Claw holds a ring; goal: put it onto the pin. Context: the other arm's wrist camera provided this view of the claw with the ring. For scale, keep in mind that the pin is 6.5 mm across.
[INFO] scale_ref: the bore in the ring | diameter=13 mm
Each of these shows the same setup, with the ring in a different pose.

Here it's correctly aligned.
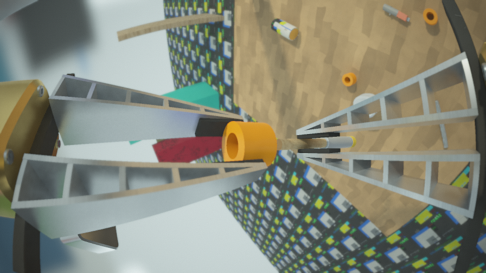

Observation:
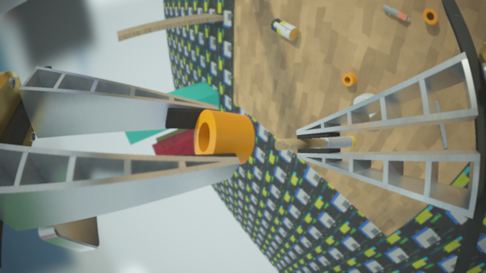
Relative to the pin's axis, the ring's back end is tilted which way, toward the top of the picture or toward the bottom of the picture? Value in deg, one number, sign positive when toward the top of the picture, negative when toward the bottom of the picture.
3
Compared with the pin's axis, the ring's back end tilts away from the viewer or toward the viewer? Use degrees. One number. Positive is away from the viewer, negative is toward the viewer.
-5

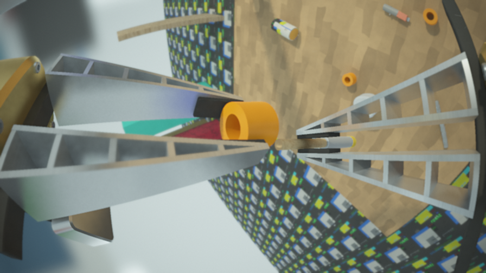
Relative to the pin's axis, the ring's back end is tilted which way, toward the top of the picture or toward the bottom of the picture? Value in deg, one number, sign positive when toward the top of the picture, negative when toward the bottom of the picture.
-7
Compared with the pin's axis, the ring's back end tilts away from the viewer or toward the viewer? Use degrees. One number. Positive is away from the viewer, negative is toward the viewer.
-5

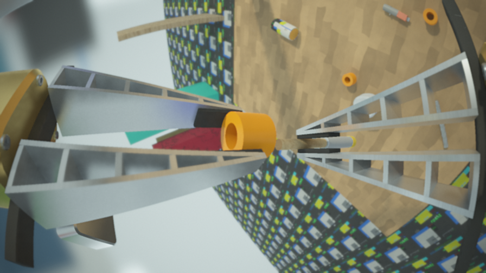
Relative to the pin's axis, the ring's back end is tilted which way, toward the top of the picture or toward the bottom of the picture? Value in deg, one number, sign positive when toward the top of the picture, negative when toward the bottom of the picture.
0
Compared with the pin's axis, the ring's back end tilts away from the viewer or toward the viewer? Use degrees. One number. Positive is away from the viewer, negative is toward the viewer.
0
